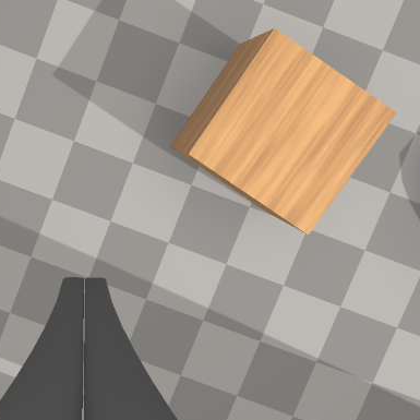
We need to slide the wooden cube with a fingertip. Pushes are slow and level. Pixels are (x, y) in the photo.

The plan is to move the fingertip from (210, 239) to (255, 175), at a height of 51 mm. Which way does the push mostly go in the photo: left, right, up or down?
up

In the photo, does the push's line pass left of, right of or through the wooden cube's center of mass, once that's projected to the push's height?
Through it

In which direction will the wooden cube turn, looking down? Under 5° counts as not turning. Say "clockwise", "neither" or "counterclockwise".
neither
